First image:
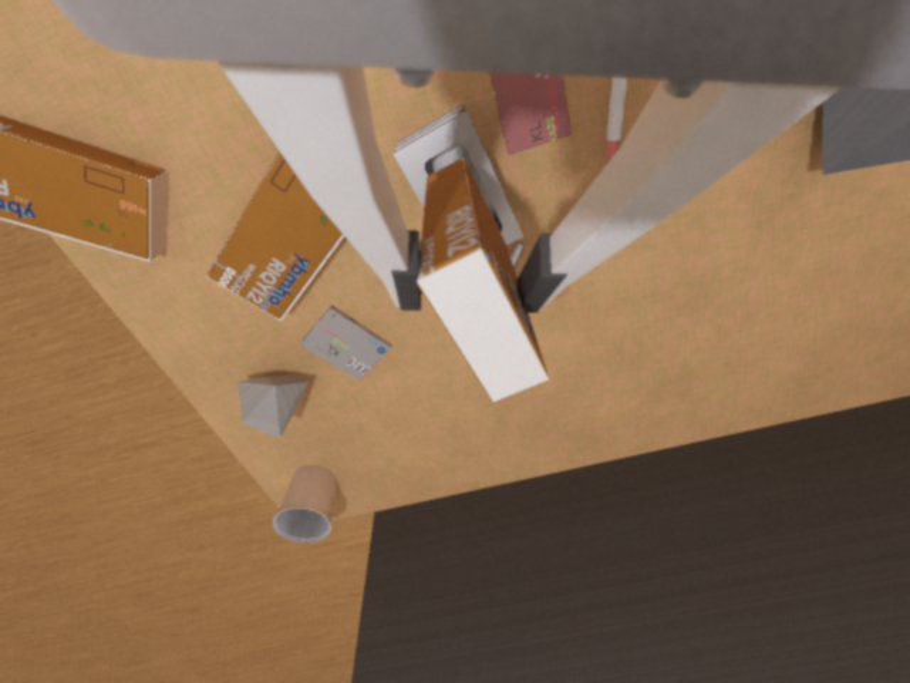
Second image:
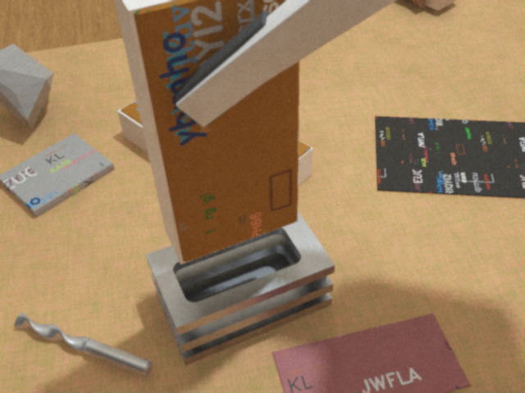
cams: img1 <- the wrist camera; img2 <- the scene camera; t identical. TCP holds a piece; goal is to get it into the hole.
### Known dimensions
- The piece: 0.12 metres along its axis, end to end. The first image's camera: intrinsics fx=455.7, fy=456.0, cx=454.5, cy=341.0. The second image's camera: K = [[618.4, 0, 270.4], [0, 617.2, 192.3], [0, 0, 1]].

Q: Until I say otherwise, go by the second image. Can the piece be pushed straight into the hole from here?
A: Yes. It's lined up and straight, so guide it straight in.
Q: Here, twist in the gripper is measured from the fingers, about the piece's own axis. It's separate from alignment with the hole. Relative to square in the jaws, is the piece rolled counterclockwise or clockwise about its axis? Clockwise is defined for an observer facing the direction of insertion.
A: Counterclockwise
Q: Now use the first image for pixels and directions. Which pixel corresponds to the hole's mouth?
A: (465, 198)
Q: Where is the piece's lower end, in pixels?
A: (468, 214)
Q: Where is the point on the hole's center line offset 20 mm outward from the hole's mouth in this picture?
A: (466, 209)
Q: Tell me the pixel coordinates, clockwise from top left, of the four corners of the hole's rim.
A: (421, 163), (462, 140), (505, 231), (467, 249)
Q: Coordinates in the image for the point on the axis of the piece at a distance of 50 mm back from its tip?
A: (473, 250)
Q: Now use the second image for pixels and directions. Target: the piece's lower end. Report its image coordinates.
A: (232, 225)
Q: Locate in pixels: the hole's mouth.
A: (237, 262)
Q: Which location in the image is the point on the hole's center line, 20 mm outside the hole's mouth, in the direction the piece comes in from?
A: (234, 235)
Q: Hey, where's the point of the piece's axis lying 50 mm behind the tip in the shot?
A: (224, 142)
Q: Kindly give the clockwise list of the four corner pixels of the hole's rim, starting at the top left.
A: (170, 264), (281, 224), (304, 260), (188, 305)
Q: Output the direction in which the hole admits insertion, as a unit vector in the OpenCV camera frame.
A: [0.02, 0.70, 0.71]
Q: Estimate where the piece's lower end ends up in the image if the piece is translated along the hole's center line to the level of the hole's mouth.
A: (236, 263)
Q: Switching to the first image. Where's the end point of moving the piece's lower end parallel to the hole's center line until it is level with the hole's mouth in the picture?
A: (465, 199)
